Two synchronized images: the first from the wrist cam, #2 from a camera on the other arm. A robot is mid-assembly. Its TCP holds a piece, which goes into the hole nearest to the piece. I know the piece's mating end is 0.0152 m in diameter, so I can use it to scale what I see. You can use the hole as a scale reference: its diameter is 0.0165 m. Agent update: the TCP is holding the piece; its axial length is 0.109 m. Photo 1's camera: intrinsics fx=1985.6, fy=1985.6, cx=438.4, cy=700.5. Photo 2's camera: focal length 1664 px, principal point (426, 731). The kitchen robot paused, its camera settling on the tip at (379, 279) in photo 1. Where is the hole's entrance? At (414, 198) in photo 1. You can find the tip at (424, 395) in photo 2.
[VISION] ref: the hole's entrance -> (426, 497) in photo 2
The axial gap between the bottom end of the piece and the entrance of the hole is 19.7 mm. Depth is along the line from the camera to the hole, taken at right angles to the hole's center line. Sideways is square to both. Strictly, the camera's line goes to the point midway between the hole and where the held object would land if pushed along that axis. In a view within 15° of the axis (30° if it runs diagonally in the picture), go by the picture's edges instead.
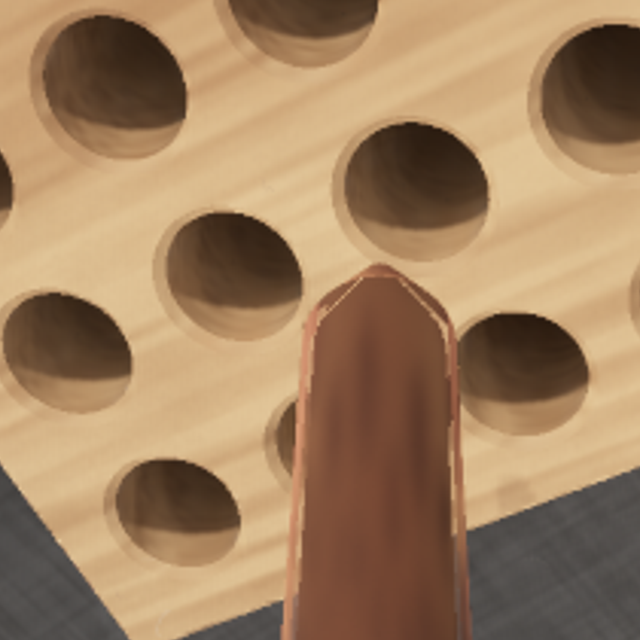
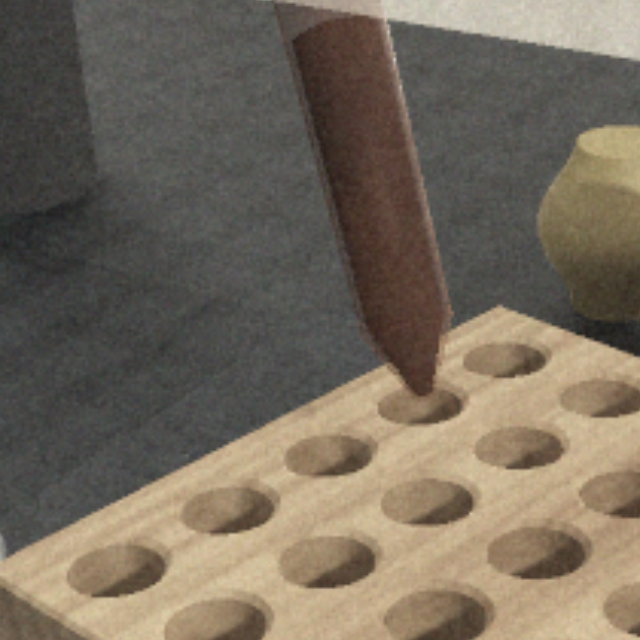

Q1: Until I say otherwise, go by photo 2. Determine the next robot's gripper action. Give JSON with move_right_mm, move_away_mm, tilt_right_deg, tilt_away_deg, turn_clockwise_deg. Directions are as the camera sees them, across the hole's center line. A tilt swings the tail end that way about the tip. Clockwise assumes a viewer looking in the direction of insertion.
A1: {"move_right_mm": 0.0, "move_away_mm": -0.1, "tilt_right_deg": 11, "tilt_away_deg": 2, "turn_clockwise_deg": 0}
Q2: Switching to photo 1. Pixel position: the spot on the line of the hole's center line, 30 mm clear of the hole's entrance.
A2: (359, 325)
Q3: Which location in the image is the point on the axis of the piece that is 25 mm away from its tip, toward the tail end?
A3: (378, 407)
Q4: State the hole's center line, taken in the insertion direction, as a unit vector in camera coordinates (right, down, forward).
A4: [0.17, -0.62, 0.77]
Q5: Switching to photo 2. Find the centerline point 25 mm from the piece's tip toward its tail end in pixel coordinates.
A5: (390, 258)
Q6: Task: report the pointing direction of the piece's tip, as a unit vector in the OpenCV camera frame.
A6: [0.21, 0.73, 0.65]
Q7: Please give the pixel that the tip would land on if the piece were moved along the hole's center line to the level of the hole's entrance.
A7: (426, 496)
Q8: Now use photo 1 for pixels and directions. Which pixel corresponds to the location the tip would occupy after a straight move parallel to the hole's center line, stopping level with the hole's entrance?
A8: (414, 198)
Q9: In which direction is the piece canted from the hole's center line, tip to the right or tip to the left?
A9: Left
